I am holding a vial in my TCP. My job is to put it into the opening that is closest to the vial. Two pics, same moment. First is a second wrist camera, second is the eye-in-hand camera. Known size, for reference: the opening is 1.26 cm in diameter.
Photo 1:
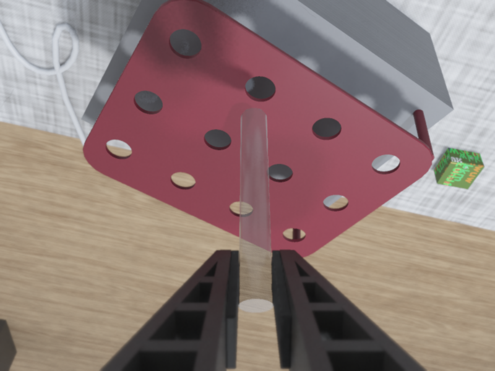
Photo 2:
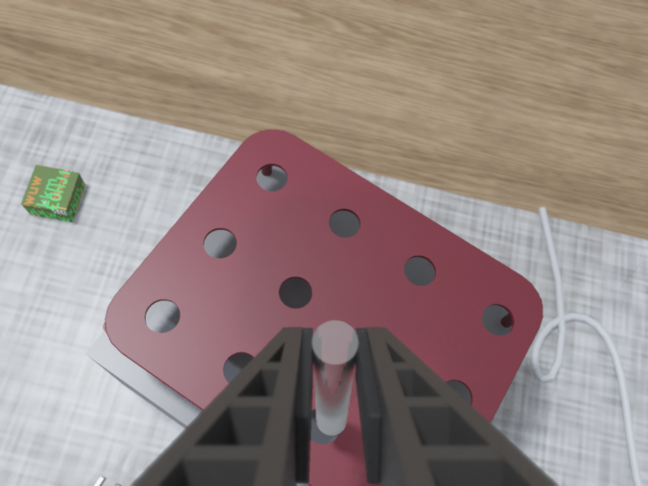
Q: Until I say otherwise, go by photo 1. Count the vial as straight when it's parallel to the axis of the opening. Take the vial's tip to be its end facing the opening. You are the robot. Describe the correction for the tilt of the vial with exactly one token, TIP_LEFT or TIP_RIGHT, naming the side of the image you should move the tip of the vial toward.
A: TIP_RIGHT
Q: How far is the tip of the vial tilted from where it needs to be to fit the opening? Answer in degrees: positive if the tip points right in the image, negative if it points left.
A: -5.9°
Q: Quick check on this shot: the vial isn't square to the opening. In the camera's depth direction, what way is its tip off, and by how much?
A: Toward the camera, 5.5°
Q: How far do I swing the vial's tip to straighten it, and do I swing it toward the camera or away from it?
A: 5.5°, away from the camera
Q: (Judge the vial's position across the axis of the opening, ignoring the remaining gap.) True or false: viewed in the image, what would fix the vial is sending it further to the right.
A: True
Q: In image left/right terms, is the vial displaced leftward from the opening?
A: Yes
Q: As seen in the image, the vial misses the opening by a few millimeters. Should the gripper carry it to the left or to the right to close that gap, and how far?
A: To the right, 1.1 mm
